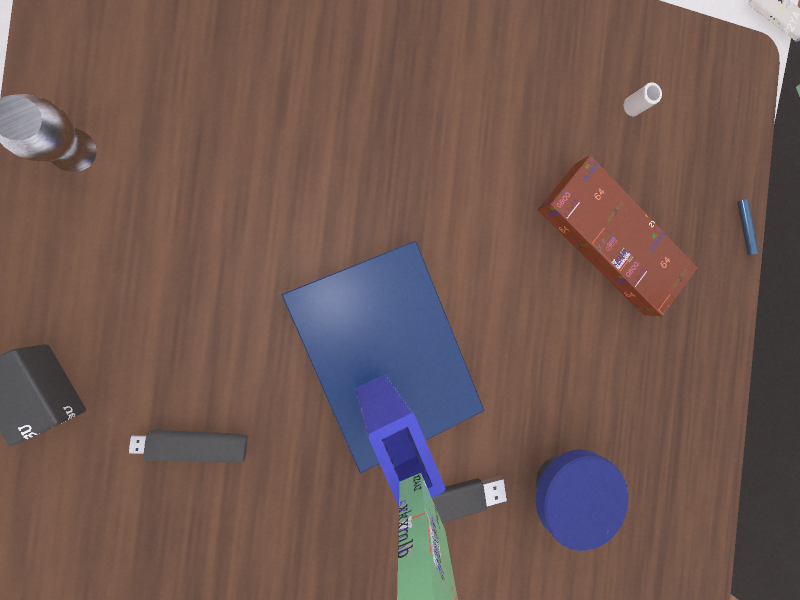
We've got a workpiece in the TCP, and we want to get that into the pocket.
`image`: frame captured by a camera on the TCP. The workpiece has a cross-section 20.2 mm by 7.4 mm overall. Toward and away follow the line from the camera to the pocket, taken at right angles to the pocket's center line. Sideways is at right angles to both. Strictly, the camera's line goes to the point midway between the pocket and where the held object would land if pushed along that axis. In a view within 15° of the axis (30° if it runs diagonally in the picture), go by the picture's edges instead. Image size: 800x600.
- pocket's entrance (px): [407, 463]
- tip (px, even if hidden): [422, 505]
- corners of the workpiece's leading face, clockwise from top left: [402, 481], [419, 474], [442, 528], [424, 535]
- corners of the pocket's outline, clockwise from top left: [381, 439], [407, 426], [433, 486], [407, 499]
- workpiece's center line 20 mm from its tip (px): [426, 545]
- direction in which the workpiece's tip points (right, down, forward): [0.00, 0.00, 1.00]
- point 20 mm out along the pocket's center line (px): [422, 494]
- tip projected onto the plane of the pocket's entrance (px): [419, 499]
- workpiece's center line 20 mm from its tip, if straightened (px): [440, 545]

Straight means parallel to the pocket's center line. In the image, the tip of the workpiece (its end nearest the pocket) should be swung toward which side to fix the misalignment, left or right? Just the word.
left

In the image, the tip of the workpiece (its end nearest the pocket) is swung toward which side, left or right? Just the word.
right

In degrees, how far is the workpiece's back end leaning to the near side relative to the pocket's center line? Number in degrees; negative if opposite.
5

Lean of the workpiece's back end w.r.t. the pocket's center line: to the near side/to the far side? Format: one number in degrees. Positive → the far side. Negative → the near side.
-5

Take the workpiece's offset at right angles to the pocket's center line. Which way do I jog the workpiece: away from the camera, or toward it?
toward

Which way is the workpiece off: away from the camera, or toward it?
away

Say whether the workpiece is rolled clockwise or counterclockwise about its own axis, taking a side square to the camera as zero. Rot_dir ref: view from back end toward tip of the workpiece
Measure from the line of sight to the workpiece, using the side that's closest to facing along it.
counterclockwise

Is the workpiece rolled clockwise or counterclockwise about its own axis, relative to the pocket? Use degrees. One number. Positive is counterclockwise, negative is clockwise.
0
